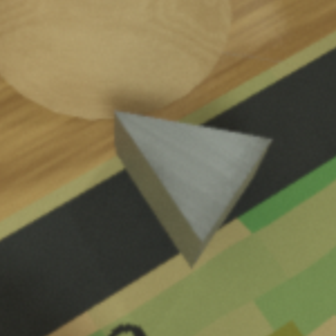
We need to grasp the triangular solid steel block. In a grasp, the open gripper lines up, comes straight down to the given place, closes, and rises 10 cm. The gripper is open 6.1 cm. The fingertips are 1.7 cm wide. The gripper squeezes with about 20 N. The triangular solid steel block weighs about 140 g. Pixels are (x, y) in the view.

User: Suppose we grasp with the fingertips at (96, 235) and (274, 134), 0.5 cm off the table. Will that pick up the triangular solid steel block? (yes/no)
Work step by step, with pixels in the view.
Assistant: Way in: clear.
The fingers overlap it by 2.2 cm from their tips.
Width at the pads: 3.0 cm
Once gripped, the pads press on it head-on.
Weight: about 140 g
Center of mass: (190, 181), 0.3 cm horizontally from the middle of where it's gripped
The pads can hold that.
Answer: yes
